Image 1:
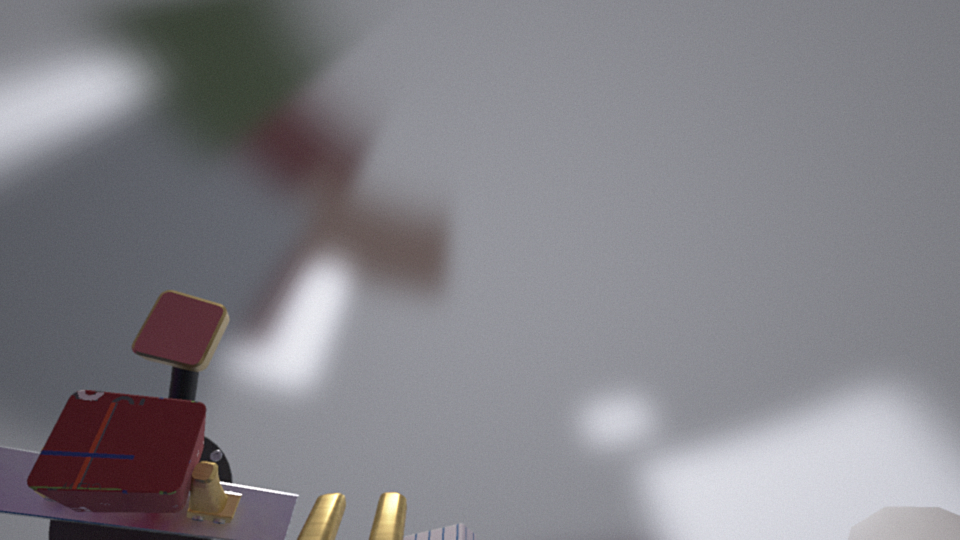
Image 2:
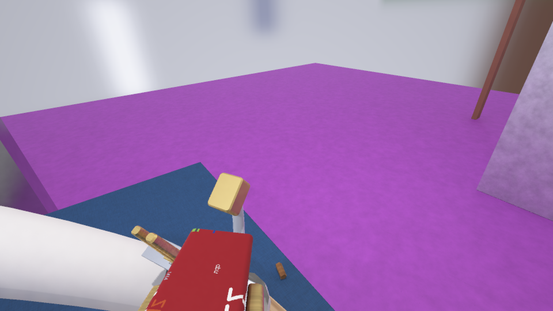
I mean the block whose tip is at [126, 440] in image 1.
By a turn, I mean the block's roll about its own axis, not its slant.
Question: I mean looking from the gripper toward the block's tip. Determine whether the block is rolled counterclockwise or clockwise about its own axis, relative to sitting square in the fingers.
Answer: Clockwise

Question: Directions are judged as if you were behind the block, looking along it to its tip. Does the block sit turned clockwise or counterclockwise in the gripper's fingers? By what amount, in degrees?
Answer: Clockwise, 7.1°

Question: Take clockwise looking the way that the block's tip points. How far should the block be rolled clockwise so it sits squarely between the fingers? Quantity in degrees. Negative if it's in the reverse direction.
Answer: -7.1
